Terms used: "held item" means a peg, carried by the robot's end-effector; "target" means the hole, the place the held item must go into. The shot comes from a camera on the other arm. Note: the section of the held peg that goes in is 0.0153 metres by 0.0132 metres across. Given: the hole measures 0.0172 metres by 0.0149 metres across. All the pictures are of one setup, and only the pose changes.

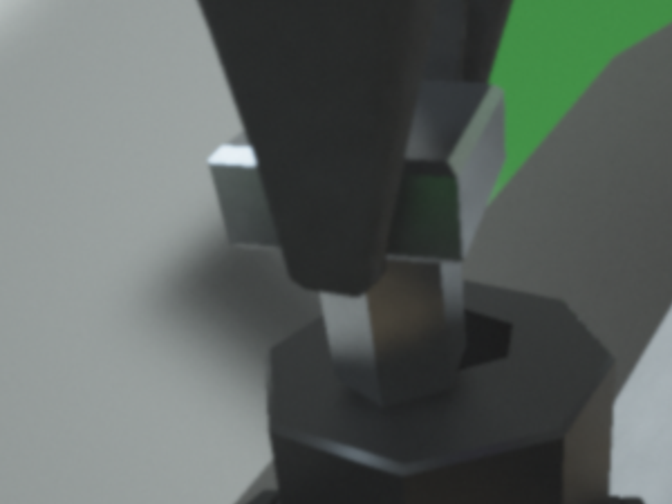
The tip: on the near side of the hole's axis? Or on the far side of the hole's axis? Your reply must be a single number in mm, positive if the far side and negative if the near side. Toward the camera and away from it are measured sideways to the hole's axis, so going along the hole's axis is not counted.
-7.2

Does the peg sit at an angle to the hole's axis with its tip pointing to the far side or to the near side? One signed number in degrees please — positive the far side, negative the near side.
8.9

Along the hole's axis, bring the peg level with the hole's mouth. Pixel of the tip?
[404, 373]

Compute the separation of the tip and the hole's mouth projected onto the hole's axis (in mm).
1.3

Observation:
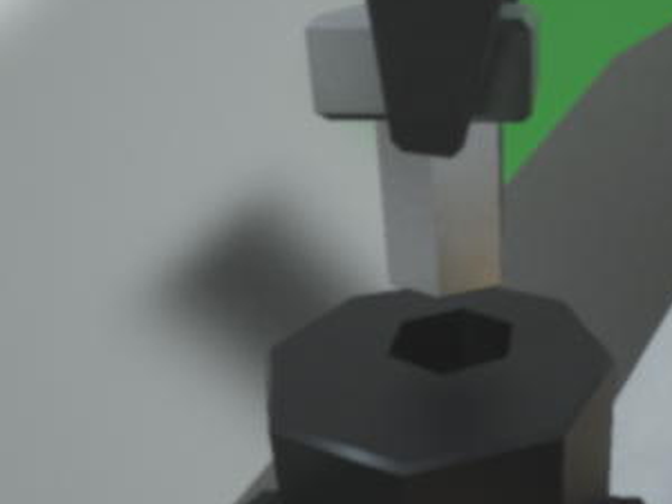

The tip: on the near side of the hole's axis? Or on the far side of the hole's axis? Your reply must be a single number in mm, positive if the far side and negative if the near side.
0.0

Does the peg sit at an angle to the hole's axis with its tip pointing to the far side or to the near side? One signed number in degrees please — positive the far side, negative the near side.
0.0

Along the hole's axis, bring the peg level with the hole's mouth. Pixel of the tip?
[452, 338]

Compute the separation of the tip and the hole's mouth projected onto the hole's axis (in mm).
9.2

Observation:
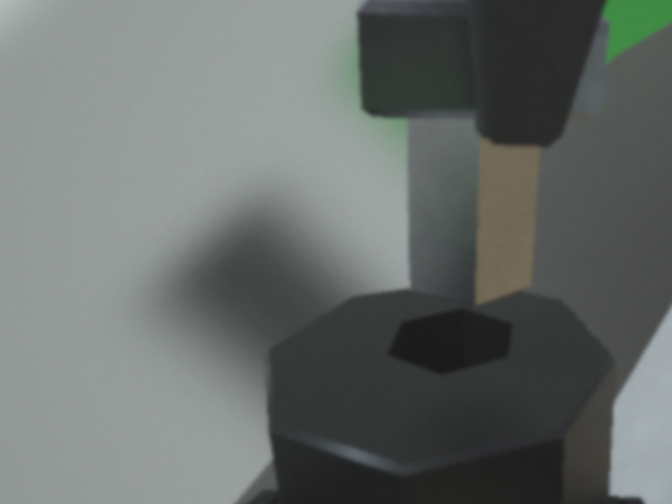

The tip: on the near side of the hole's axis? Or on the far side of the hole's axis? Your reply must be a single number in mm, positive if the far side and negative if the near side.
-6.1

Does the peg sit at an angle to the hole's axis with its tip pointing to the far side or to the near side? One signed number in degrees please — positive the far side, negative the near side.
3.0

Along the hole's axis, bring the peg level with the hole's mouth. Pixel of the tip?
[471, 362]

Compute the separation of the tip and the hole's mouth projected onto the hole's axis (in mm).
11.5

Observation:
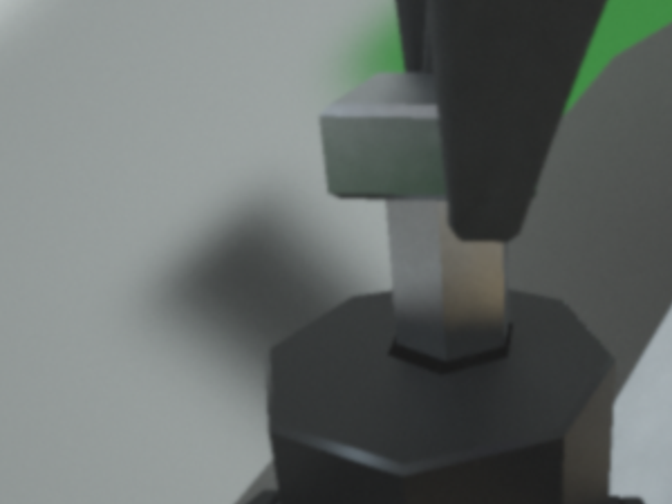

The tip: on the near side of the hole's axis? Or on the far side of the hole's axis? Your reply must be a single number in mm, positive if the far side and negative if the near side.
0.1

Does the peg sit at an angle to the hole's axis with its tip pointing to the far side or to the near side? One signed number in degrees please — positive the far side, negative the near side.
0.0

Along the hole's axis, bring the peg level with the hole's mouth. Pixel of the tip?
[455, 338]

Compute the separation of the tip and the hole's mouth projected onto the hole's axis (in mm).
0.8
